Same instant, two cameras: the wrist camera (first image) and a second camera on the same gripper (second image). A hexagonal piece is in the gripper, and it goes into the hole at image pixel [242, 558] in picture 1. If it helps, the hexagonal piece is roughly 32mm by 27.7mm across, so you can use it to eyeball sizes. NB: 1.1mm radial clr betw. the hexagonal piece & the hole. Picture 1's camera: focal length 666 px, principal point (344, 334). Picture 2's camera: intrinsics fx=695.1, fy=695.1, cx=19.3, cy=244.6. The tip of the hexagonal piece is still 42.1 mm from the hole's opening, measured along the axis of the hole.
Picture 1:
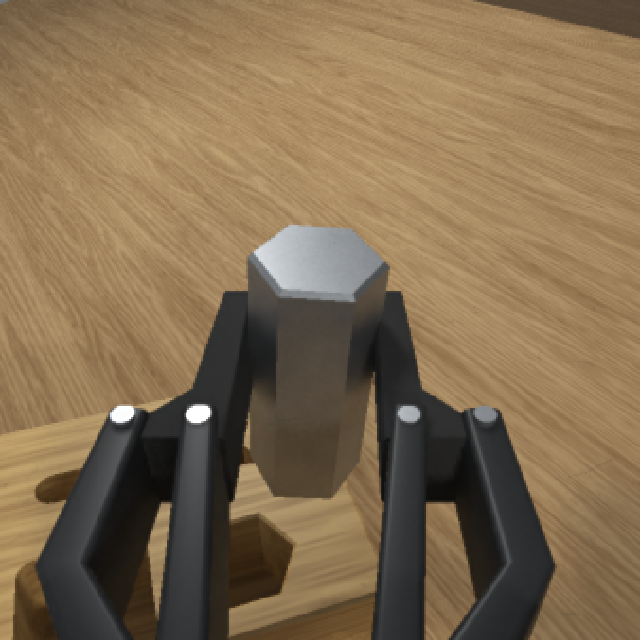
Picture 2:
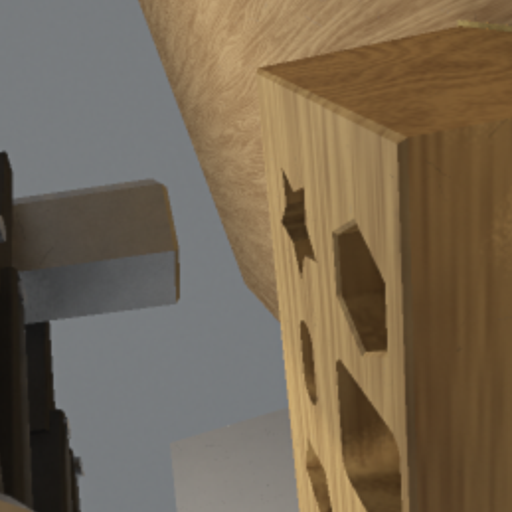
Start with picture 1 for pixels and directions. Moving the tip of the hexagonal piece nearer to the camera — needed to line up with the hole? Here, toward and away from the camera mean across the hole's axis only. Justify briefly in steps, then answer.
Picture 1: tip at (304, 460), hole at (242, 558)
Picture 2: tip at (168, 238), hole at (358, 290)
Let g be the gap along the axis, d the offset away from picture 1's camera, and s the offset to the right in picture 1
s ≈ 21.5 mm
In picture 1 it looks 23.6 mm out along the axis: 0.54 g + 0.84 d - 0.07 s = 23.6
In picture 2 it looks 37.1 mm out along the axis: 0.96 g + 0.23 d - 0.18 s = 37.1
Solving: g = 42.0 mm, d = 2.9 mm
Answer: yes
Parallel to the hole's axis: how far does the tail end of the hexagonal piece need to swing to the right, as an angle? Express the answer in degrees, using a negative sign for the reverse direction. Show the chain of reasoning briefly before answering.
Tip at (304, 460)
50 mm back along its center line: (313, 332)
If it were straight, that would be at (300, 329)
The difference has a component of 13.0 px to the right
At about 4.07 px/mm, that's 13.0 / 4.07 = 3.2 mm
Its tail end leans asin(3.2 / 50) = 4° that way, so its tip points to the left
Answer: -4
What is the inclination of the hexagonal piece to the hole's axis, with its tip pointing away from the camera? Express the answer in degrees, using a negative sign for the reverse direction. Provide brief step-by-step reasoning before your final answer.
Tip at (304, 460)
50 mm back along its center line: (313, 332)
If it were straight, that would be at (300, 329)
The difference has a component of 4.3 px nearer to the camera
At about 2.59 px/mm, that's 4.3 / 2.59 = 1.7 mm
Its tail end leans asin(1.7 / 50) = 2° that way, so its tip points further from the camera
Answer: 2
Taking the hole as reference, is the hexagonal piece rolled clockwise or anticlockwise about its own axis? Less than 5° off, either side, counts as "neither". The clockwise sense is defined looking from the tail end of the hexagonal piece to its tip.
clockwise
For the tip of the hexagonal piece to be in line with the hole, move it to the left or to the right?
left
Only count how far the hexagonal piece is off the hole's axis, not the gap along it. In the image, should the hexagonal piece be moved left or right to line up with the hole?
Left
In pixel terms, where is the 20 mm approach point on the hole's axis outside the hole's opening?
(237, 522)
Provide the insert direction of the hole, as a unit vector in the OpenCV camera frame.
[-0.02, 0.77, 0.64]
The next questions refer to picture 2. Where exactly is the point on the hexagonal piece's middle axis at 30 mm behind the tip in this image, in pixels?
(42, 255)
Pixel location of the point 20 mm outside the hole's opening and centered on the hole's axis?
(272, 304)
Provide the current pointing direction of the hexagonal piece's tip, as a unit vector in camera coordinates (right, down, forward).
[0.99, -0.14, -0.08]
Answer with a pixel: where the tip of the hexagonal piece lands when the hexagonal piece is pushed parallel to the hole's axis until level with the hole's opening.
(354, 205)
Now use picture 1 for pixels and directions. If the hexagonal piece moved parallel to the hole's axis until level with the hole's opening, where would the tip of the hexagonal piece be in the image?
(307, 542)
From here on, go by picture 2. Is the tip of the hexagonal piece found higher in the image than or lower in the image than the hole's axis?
higher
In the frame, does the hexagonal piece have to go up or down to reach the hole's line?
It has to go down in the frame.
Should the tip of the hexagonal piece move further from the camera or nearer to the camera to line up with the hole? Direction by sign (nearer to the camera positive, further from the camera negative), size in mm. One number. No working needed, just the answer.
-9.6
